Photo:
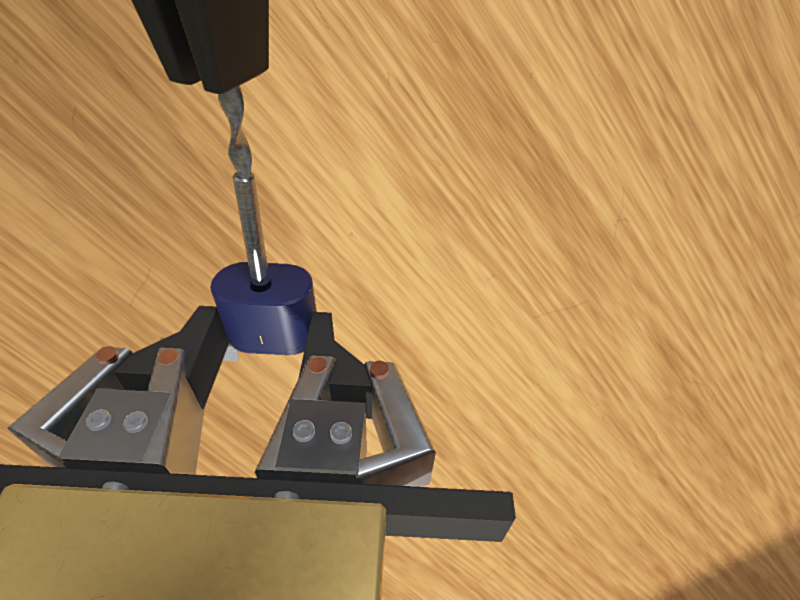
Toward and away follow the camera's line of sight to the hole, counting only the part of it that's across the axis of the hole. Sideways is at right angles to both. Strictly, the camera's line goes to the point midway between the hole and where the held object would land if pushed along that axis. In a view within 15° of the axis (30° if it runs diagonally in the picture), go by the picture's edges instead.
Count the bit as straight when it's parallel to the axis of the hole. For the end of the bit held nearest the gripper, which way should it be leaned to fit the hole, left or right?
left
